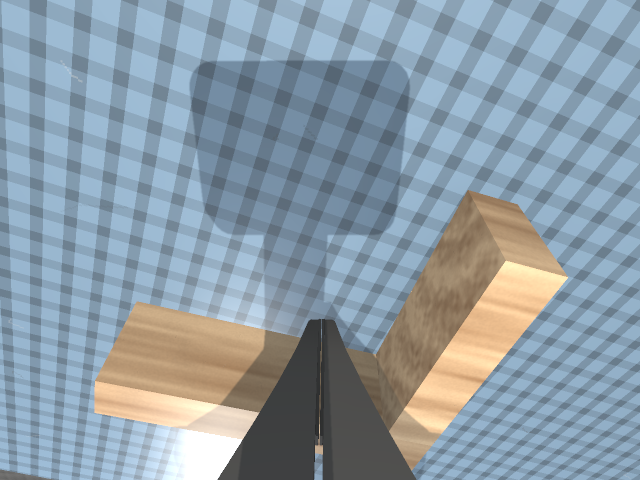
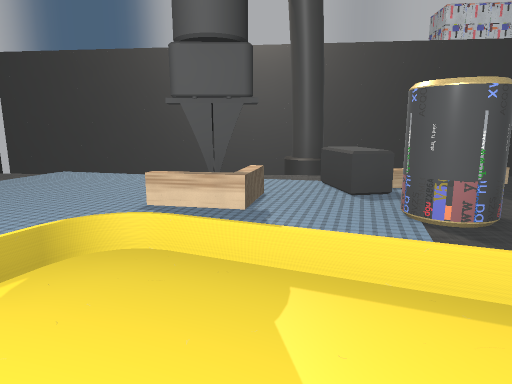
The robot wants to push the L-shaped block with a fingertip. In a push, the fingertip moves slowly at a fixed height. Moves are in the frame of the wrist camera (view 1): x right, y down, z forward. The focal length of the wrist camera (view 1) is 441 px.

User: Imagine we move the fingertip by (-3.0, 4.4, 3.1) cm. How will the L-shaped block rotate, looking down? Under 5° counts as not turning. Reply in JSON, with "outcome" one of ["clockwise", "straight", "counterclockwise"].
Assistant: {"outcome": "counterclockwise"}

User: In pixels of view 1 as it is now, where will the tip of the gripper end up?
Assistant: (237, 429)

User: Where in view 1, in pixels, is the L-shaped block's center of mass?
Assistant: (340, 362)

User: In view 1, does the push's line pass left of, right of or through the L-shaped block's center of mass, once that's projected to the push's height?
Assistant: Left of it
